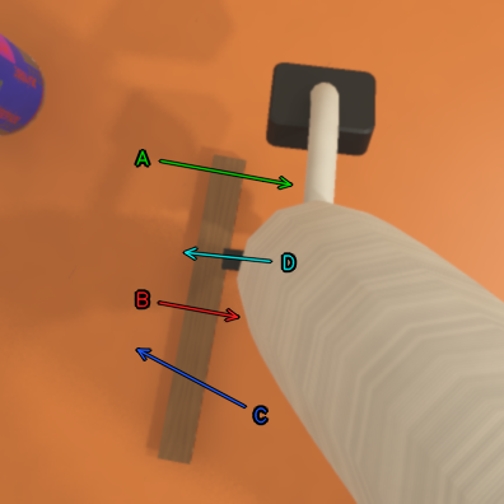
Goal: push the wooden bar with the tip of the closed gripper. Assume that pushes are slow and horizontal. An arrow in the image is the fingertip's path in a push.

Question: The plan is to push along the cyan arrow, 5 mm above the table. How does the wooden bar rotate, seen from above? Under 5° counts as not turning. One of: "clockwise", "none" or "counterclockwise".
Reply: counterclockwise
